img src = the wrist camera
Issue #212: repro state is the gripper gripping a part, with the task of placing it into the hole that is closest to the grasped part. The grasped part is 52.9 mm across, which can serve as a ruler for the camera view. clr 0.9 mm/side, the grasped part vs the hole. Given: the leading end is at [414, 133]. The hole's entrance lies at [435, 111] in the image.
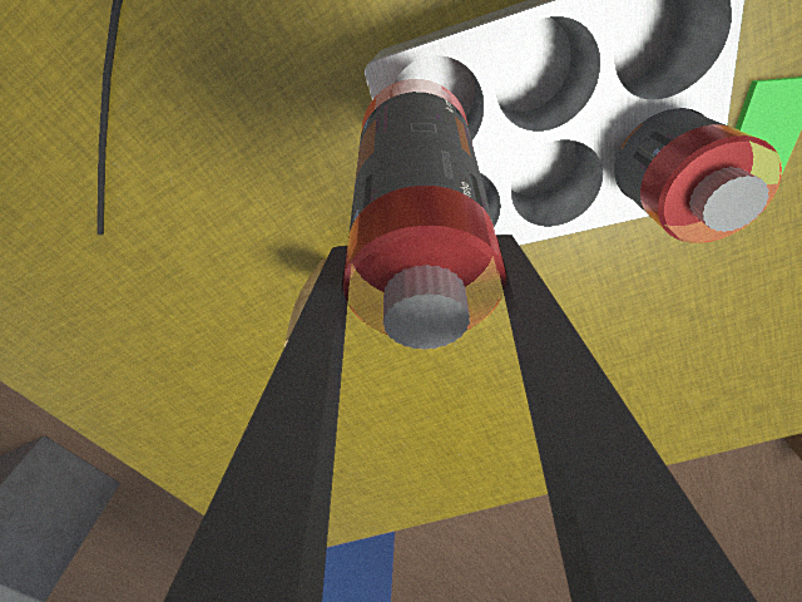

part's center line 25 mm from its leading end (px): [415, 158]
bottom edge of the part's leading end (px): [413, 176]
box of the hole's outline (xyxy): [386, 55, 484, 160]
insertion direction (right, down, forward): [0.05, -0.58, 0.82]
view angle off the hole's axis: 11°
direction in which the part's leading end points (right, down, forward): [-0.01, -0.74, 0.68]

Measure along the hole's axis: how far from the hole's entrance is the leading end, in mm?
Can't tell exactly from nearly end-on: about 22 to 49 mm. A look from the side would help.
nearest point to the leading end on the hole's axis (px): [436, 125]
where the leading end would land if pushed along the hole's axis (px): [415, 118]

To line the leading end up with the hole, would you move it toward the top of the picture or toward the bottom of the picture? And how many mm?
4 mm up

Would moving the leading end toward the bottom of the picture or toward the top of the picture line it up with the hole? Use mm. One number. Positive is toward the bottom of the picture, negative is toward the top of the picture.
-4

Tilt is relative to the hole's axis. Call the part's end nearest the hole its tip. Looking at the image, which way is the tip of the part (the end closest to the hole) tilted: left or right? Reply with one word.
left

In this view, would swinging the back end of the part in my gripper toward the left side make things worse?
No

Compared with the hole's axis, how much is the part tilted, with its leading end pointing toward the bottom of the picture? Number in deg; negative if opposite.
-12

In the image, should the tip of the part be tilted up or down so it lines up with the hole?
down
